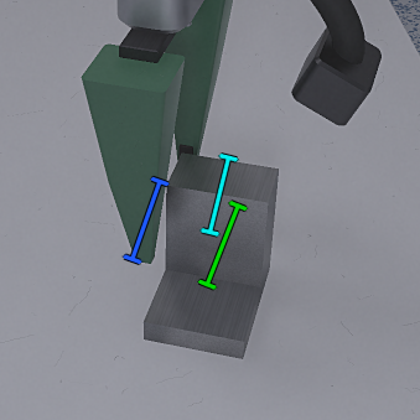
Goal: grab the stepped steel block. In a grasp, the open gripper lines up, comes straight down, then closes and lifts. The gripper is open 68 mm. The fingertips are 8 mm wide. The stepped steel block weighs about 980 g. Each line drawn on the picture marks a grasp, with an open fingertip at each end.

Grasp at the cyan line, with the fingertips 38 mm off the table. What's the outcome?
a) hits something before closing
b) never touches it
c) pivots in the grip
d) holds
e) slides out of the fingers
a
